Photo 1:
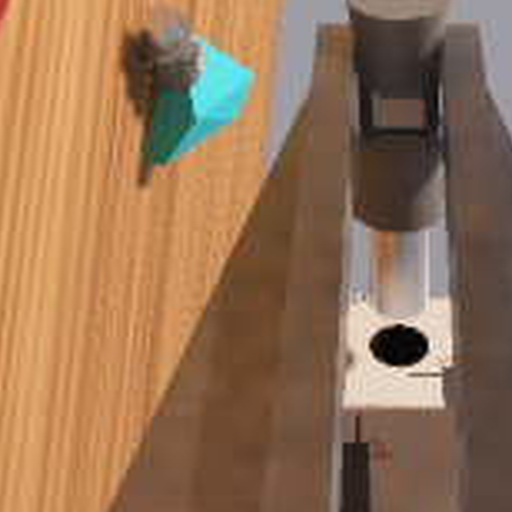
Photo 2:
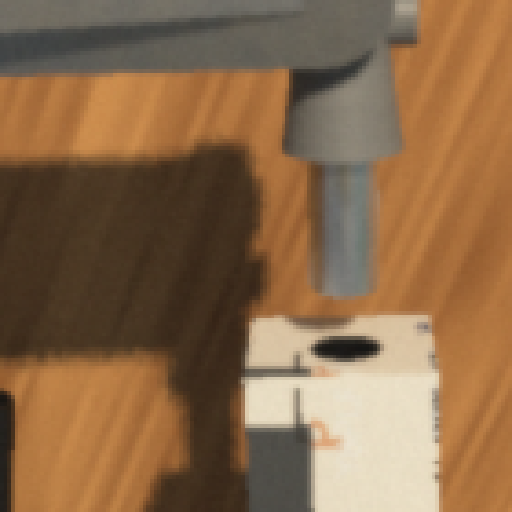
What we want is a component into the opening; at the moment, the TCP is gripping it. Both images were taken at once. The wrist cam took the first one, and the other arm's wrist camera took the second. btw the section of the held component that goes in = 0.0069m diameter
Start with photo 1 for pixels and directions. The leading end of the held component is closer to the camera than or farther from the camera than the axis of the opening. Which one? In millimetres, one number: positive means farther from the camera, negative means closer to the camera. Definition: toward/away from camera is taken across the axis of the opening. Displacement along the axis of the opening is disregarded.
0.0
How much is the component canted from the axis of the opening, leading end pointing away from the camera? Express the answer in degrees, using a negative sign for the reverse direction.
0
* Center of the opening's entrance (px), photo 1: (399, 345)
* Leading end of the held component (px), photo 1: (399, 301)
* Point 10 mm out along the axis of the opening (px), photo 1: (399, 275)
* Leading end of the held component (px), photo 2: (345, 286)
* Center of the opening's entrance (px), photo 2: (346, 348)
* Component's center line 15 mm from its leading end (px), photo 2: (342, 136)
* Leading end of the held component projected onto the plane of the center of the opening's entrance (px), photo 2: (346, 348)
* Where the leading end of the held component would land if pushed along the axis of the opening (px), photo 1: (399, 345)
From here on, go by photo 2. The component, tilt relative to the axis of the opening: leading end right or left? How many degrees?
0°
